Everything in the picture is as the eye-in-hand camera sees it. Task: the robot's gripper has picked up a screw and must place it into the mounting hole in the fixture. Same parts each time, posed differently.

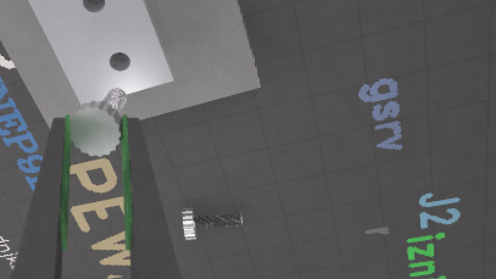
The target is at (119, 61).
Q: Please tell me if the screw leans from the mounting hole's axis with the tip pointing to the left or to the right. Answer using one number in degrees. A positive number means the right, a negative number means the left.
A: +11

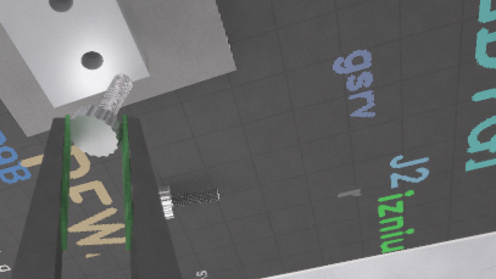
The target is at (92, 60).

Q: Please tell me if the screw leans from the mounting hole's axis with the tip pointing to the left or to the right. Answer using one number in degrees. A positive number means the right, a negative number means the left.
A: +21

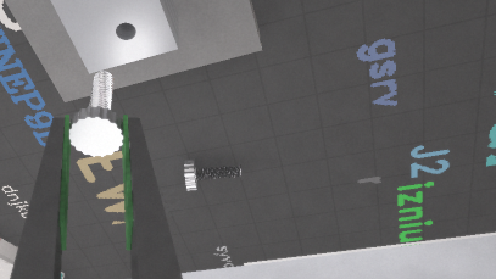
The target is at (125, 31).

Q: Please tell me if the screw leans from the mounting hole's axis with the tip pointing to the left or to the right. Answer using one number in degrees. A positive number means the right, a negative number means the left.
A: 0

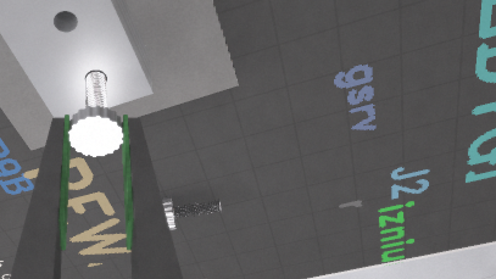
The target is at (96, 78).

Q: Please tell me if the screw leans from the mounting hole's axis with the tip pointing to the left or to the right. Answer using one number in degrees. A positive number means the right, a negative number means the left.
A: 0

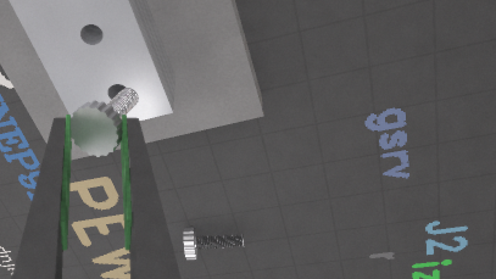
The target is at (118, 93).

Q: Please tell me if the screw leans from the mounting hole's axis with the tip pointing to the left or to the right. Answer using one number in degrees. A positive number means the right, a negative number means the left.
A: +19

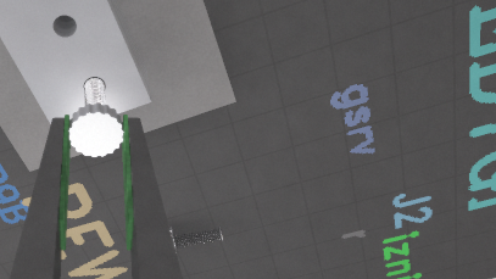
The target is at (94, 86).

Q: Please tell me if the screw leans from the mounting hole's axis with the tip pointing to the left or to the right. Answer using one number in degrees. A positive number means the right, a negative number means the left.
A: -1
